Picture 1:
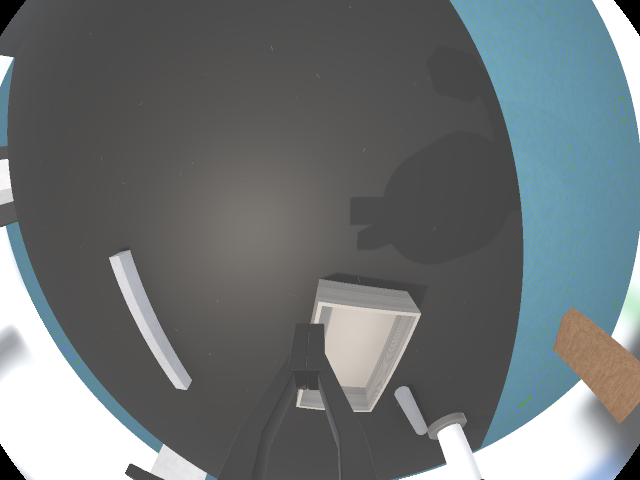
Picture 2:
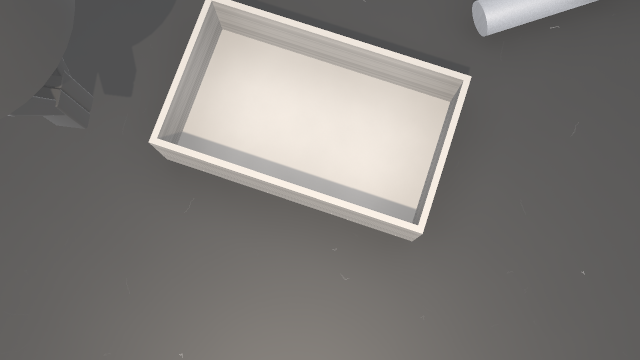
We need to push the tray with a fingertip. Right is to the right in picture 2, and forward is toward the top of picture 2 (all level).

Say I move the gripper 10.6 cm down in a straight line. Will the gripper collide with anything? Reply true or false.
false
